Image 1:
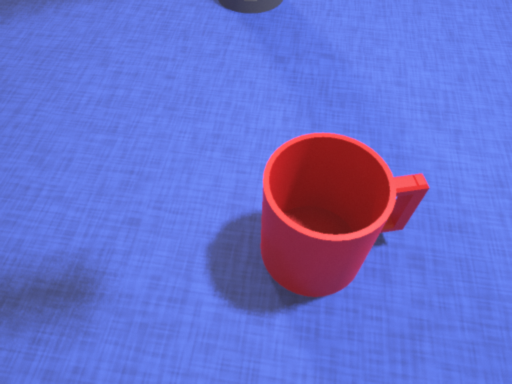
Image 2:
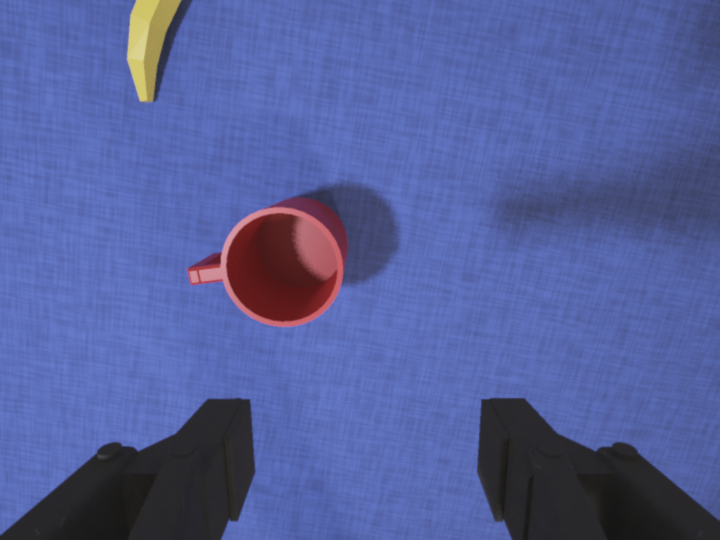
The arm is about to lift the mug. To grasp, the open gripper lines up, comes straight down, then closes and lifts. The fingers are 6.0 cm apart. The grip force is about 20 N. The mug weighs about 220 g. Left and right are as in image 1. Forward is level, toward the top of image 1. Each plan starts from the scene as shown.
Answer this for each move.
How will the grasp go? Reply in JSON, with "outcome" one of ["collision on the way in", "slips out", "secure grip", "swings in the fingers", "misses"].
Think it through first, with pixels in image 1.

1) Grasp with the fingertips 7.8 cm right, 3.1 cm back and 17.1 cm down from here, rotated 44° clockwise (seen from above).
Open fingertips: (335, 187) and (430, 249)
Their height above the table: 9.4 cm
Way in: clear.
Between the pads: nothing. They close 0.5 cm short of it.
Answer: {"outcome": "misses"}

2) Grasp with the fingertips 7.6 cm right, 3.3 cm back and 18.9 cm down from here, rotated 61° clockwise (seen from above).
Open fingertips: (337, 199) and (404, 277)
Their height above the table: 7.6 cm
Way in: clear.
The fingers overlap it by 1.3 cm from their tips.
Width at the pads: 0.6 cm
Once gripped, the pads press on it about 5° from head-on.
Weight: about 220 g
Center of mass: (325, 222), 3.5 cm horizontally from the middle of where it's gripped
The pads can hold that.
Answer: {"outcome": "secure grip"}

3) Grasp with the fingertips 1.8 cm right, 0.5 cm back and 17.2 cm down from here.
Open fingertips: (219, 181) and (320, 178)
Their height above the table: 9.3 cm
Way in: clear.
Between the pads: nothing. They close 0.4 cm short of it.
Answer: {"outcome": "misses"}
